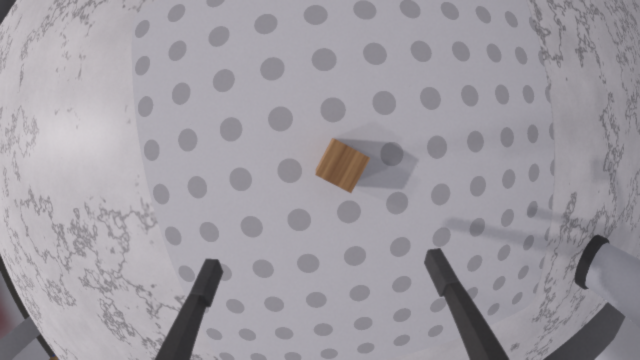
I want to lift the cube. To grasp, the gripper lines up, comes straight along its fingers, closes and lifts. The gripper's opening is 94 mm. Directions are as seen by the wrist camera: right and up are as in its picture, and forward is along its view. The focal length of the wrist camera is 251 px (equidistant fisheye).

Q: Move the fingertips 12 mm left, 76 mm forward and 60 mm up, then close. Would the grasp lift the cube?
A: Yes

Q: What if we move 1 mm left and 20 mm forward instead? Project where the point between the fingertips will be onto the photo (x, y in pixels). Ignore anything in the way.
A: [320, 252]

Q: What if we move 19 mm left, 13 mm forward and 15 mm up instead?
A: [284, 227]

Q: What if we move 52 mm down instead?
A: [323, 356]

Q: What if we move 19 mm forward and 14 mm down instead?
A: [322, 278]
